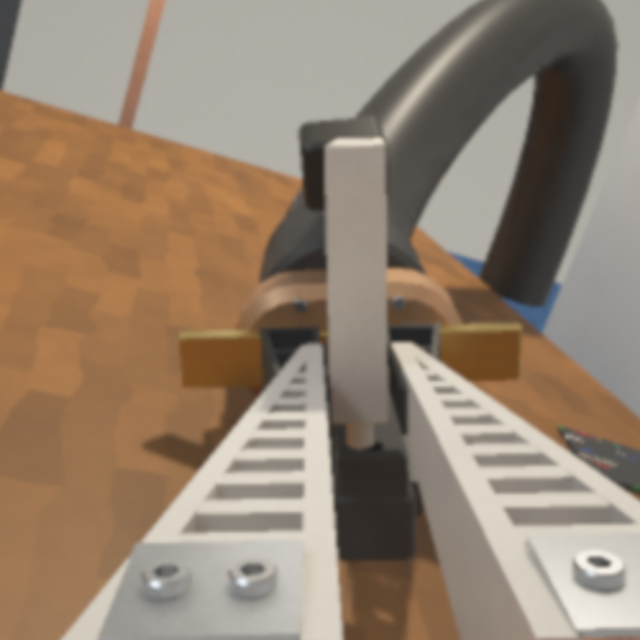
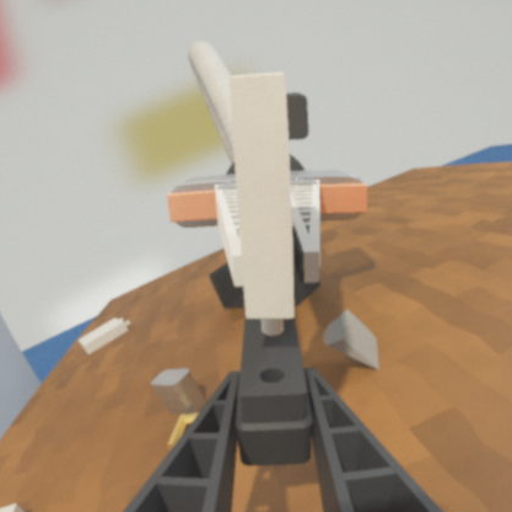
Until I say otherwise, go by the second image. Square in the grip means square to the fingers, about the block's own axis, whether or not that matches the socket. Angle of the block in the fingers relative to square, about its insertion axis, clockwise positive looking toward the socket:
+4°
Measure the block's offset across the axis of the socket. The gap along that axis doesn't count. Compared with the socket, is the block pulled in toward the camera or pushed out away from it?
Pushed out
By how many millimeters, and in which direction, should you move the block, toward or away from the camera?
12.5 mm toward the camera
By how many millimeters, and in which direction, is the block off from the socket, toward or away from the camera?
12.5 mm away from the camera
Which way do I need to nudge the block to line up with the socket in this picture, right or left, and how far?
Left, 1.8 mm
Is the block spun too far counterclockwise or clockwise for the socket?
Clockwise
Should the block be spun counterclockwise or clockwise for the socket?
Counterclockwise
